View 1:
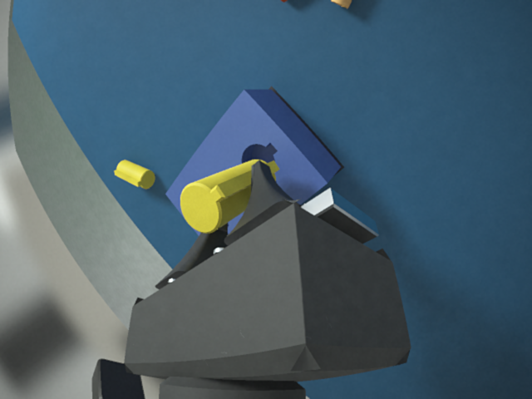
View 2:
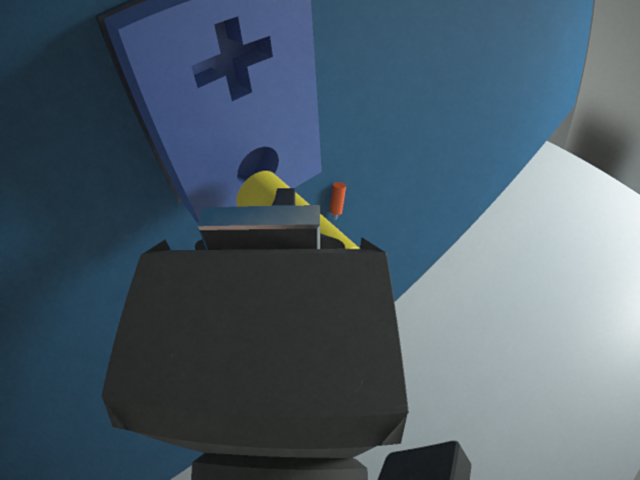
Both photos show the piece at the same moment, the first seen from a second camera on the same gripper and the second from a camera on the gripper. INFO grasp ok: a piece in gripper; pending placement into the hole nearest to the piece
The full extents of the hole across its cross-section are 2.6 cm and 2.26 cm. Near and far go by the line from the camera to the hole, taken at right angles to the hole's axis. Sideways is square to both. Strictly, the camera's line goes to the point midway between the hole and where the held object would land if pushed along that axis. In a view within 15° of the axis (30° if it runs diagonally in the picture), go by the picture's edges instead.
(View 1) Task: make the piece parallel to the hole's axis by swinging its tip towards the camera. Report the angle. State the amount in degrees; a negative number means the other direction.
1
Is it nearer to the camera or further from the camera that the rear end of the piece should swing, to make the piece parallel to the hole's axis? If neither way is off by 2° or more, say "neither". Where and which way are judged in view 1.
neither
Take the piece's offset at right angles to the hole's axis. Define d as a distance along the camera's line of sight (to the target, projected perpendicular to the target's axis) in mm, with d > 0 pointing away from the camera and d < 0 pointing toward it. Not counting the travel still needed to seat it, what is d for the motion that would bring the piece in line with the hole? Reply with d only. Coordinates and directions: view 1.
2.6
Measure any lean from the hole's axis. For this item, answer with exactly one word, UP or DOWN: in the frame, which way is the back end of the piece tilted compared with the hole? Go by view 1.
UP
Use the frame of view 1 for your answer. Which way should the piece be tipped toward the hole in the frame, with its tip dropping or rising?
rising
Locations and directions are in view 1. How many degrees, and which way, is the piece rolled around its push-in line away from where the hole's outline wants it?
6° clockwise.
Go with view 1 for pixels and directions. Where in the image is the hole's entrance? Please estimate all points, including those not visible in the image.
(257, 162)
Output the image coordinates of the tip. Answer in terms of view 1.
(259, 178)
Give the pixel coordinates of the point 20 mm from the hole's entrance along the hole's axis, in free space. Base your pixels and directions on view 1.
(240, 171)
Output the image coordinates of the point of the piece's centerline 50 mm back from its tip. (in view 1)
(202, 207)
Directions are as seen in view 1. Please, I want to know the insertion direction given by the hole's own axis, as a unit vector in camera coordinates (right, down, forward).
[0.44, -0.34, 0.83]
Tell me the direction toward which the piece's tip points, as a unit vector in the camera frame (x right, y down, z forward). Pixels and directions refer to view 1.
[0.44, -0.29, 0.85]
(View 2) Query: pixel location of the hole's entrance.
(258, 168)
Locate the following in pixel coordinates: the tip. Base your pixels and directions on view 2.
(256, 191)
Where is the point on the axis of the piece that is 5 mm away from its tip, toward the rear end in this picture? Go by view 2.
(262, 197)
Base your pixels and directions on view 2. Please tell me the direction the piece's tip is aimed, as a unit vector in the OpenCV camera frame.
[-0.66, -0.61, 0.44]
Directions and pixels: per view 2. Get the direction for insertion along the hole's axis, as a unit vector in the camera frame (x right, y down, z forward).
[-0.63, -0.61, 0.48]
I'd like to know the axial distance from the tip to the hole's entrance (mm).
11.5 mm
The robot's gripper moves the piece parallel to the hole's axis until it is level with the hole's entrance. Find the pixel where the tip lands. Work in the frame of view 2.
(243, 178)
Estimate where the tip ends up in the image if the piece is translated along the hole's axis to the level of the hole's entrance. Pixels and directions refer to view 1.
(267, 173)
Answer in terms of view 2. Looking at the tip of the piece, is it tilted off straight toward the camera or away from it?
Toward
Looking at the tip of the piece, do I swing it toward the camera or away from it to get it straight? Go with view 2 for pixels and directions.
Away
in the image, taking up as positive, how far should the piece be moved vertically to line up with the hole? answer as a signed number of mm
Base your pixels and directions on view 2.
+8.1 mm
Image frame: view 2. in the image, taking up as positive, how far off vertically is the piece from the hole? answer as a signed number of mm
-8.1 mm
